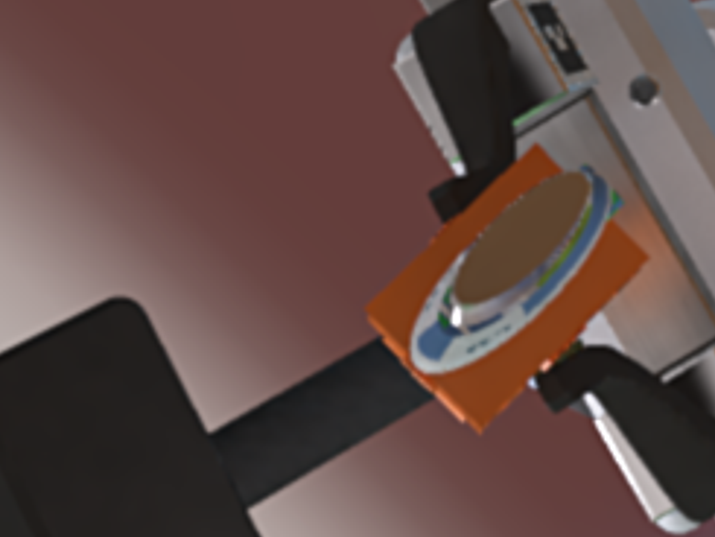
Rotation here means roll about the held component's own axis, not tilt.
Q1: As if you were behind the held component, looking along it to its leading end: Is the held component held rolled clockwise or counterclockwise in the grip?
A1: Clockwise
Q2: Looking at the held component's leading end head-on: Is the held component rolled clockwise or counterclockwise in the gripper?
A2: Counterclockwise
